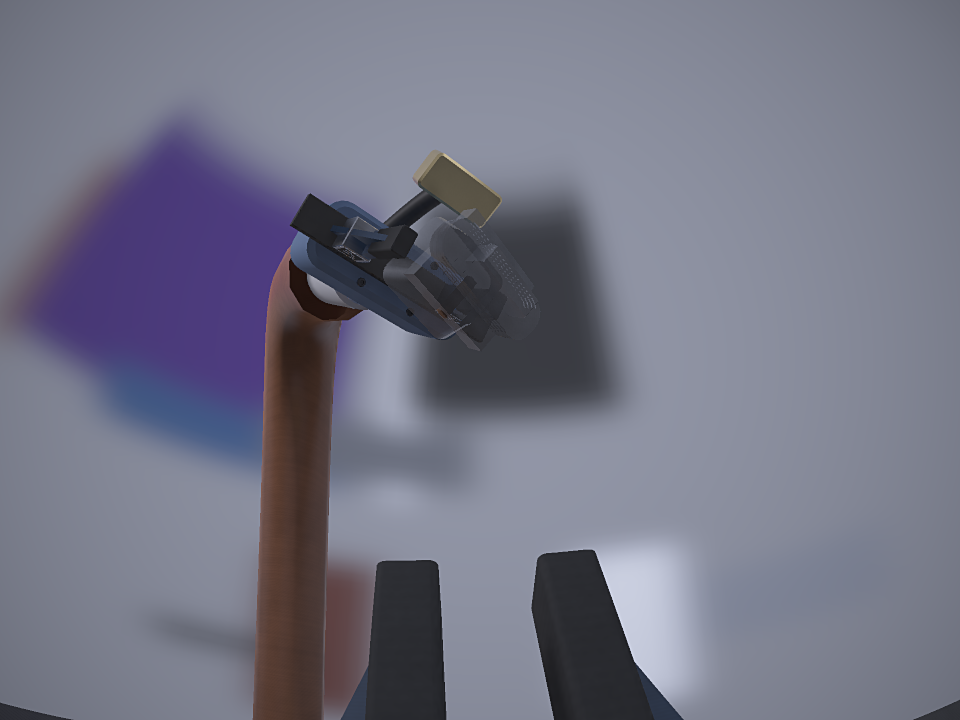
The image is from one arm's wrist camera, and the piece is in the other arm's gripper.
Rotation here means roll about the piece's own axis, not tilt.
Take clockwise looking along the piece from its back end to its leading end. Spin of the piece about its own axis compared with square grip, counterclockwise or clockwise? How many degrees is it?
counterclockwise, 15.3°
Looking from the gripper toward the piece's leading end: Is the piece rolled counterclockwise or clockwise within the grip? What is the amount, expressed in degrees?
counterclockwise, 15.3°
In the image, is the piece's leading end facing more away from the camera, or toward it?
toward
